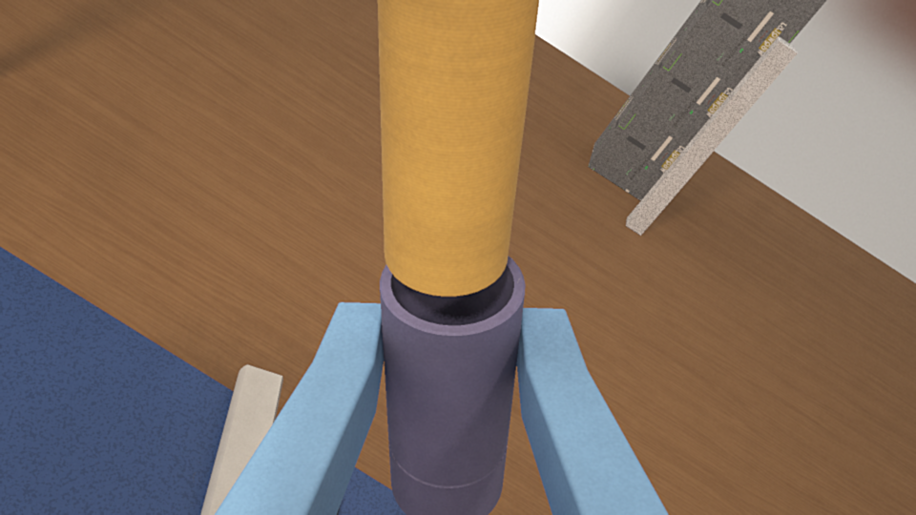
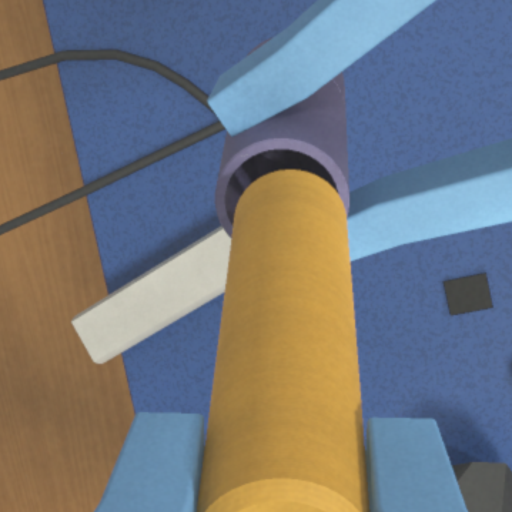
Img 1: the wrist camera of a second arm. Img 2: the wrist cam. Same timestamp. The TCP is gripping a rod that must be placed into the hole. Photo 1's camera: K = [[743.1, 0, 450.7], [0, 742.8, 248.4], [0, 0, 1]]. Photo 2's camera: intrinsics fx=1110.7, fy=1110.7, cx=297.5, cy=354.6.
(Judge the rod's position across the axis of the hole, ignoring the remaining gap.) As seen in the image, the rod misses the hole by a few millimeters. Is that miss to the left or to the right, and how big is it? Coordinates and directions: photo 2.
To the right, 2.0 mm

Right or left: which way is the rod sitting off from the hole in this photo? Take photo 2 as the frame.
right

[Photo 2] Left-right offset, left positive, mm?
-2.0 mm

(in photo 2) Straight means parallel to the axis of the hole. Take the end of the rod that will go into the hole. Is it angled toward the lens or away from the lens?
Away from the lens

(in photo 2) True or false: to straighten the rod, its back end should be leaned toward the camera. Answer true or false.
false
